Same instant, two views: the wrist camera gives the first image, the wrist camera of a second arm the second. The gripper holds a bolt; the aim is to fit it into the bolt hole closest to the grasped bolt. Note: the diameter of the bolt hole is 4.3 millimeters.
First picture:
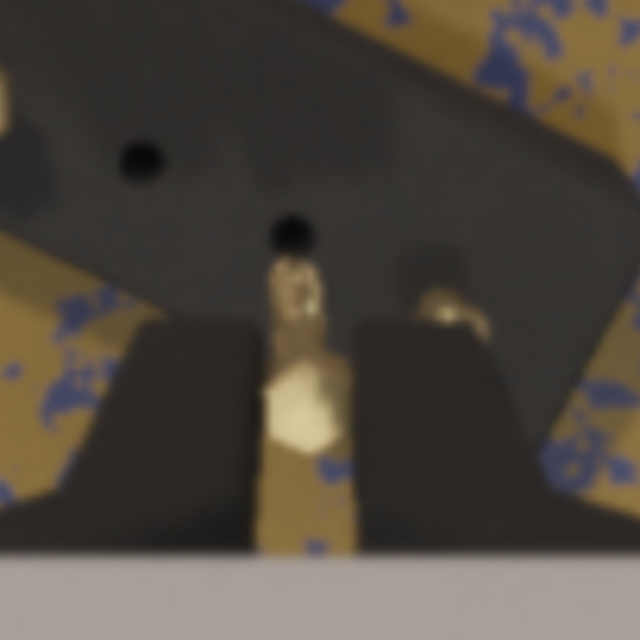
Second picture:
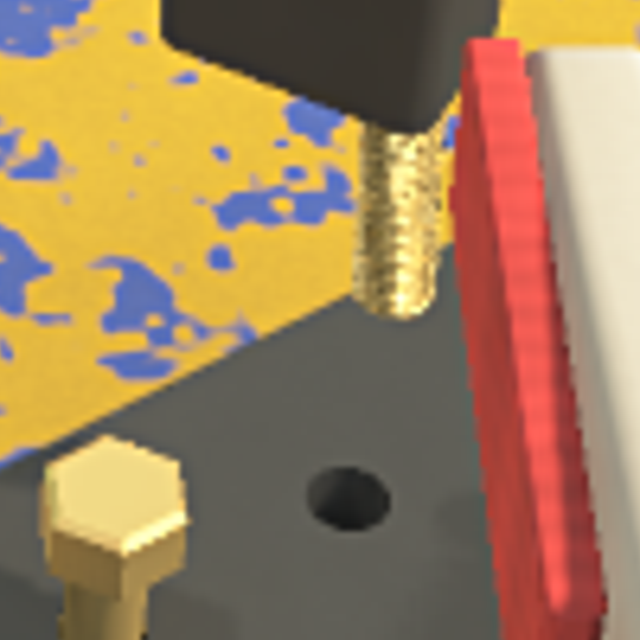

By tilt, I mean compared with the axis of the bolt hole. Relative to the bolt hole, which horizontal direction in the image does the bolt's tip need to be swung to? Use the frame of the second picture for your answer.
Left

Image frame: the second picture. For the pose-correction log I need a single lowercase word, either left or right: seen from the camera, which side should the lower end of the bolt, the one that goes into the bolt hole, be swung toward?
left

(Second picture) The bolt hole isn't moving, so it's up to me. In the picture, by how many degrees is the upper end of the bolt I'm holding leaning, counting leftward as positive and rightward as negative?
4°
